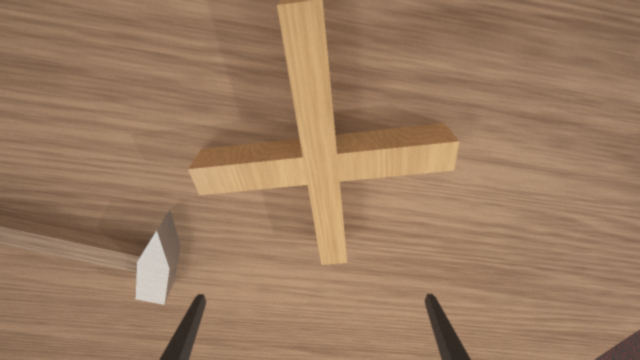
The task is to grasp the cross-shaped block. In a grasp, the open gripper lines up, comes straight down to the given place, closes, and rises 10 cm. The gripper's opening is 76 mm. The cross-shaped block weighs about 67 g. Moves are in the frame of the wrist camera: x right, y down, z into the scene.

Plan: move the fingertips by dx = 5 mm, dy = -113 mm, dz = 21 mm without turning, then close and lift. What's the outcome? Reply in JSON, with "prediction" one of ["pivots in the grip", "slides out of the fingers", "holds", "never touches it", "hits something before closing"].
{"prediction": "holds"}
